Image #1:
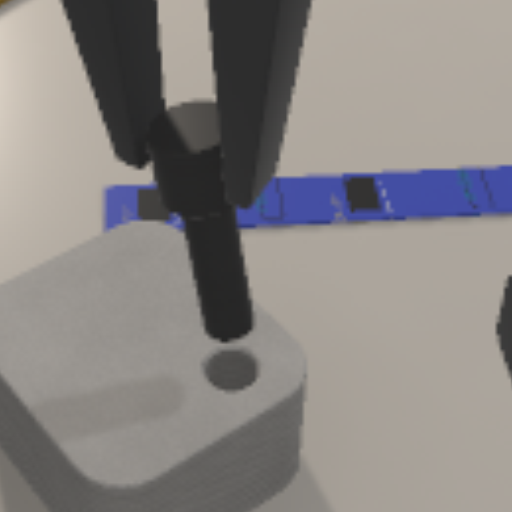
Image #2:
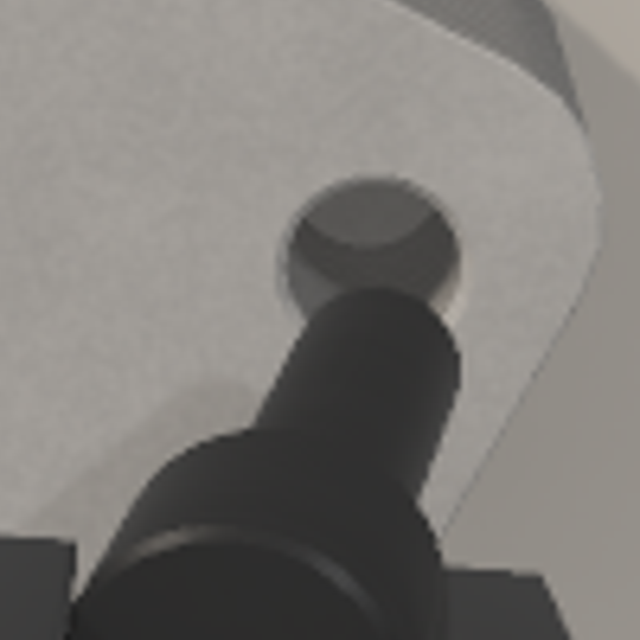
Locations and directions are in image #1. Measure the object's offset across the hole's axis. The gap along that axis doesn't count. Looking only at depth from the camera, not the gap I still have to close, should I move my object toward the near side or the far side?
Toward the far side.
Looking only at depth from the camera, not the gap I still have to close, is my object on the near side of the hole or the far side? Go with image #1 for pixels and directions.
It's on the near side.
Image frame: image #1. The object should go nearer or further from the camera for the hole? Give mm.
Further, 1.0 mm.
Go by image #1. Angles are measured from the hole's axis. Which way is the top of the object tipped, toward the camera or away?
away
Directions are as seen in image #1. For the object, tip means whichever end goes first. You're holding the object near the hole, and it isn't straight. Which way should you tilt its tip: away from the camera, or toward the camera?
away
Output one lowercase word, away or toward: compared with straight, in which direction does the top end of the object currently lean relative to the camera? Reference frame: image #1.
away
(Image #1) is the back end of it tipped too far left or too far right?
left
